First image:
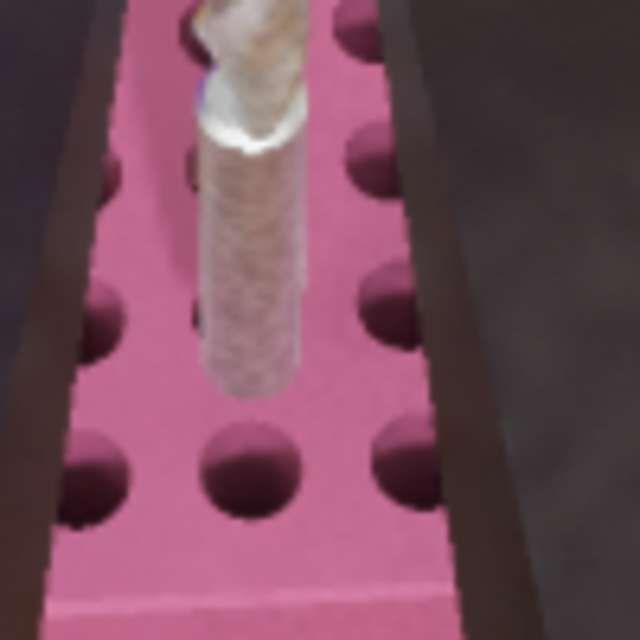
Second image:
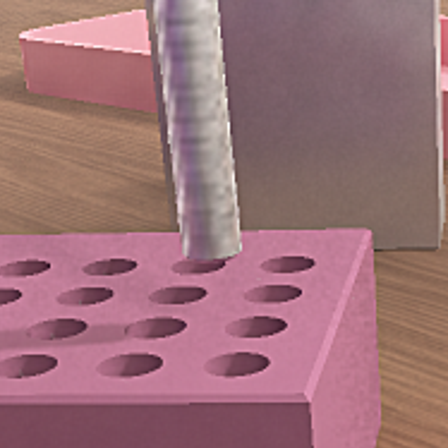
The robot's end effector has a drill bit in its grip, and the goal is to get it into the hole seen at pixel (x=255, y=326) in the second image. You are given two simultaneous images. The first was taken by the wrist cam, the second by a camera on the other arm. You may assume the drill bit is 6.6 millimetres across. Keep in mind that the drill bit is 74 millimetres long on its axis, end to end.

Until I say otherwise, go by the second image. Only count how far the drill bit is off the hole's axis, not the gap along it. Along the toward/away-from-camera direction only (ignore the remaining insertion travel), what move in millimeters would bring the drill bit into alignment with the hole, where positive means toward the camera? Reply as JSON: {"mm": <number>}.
{"mm": 1}
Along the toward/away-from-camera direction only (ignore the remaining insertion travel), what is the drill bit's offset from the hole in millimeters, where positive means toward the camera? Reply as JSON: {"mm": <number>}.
{"mm": -1}
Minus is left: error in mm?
-4 mm
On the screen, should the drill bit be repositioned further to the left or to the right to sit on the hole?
It should be repositioned further to the right.
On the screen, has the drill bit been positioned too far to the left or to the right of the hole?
It has been positioned too far to the left.
